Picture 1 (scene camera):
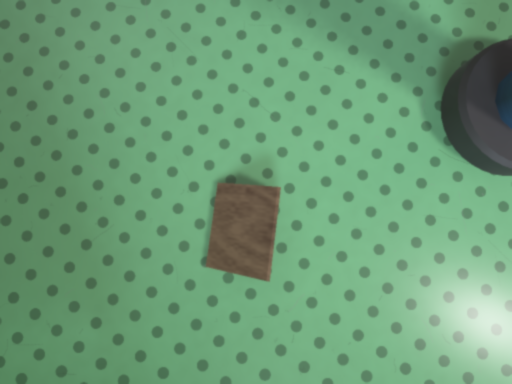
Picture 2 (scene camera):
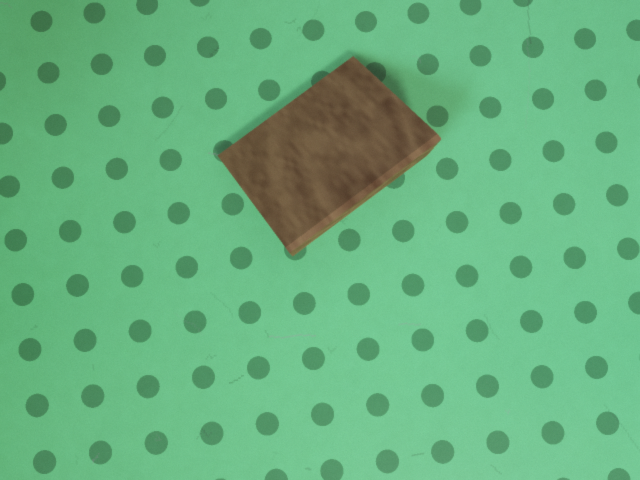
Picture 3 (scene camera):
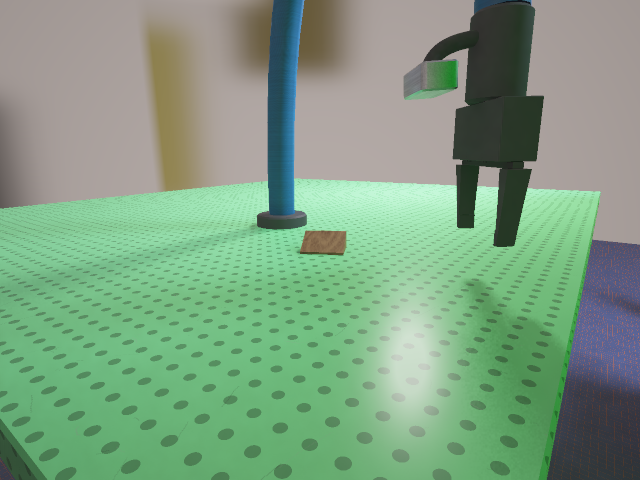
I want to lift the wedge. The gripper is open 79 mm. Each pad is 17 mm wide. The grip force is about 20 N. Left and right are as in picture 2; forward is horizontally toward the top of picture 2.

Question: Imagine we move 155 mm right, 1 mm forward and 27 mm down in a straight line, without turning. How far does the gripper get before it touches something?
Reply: All the way
